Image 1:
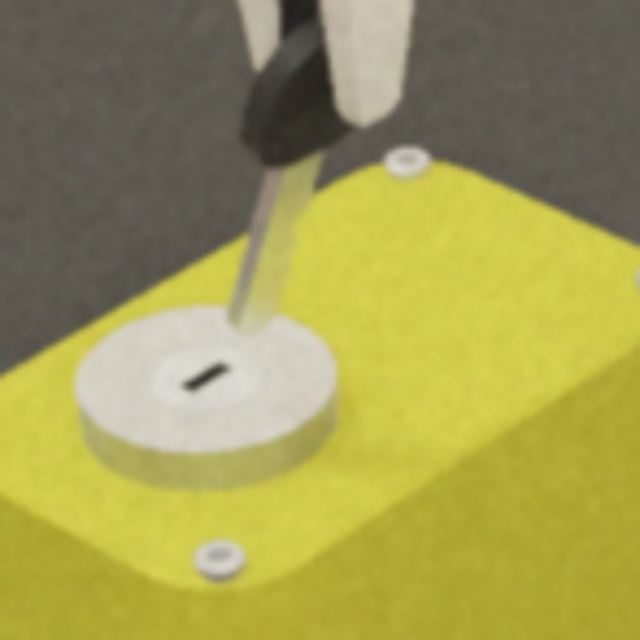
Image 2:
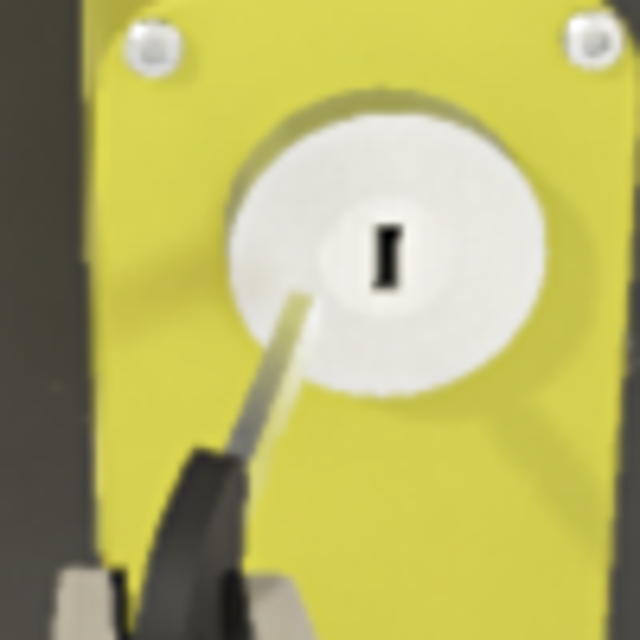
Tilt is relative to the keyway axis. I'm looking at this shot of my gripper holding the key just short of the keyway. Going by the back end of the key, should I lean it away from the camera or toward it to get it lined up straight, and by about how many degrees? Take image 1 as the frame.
Away from the camera, 15°

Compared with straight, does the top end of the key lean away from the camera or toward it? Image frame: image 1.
toward

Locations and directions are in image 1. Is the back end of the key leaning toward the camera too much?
Yes

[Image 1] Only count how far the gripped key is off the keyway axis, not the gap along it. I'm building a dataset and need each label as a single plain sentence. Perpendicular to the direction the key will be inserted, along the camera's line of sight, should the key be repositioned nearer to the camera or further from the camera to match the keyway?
It should be repositioned further from the camera.

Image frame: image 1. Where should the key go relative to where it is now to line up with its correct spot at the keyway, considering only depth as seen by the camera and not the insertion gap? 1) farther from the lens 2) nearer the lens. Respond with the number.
1

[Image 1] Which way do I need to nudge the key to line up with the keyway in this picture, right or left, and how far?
Left, 5.0 mm

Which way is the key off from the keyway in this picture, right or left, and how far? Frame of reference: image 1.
Right, 5.0 mm

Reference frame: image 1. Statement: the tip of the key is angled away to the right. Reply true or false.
false

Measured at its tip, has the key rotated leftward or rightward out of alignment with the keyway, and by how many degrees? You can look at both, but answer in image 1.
Leftward, 13°

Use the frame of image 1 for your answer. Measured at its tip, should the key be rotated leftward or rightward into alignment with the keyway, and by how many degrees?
Rightward, 13°
